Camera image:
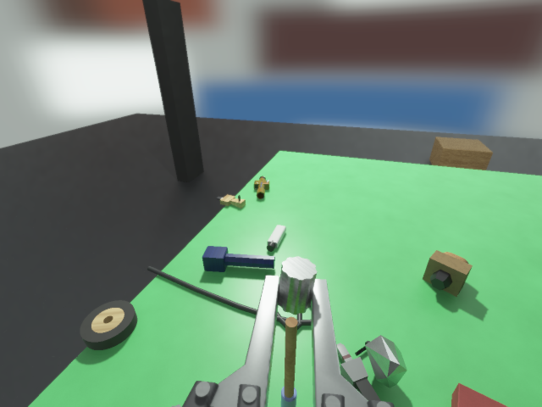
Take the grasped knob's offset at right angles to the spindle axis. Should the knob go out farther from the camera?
No
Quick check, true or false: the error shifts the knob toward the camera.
False
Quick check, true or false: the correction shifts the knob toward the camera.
True
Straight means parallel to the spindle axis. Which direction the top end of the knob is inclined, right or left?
It is inclined to the right.
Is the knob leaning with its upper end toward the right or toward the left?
Its upper end is leaning toward the right.
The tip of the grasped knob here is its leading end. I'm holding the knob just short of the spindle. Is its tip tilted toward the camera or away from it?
Toward the camera.
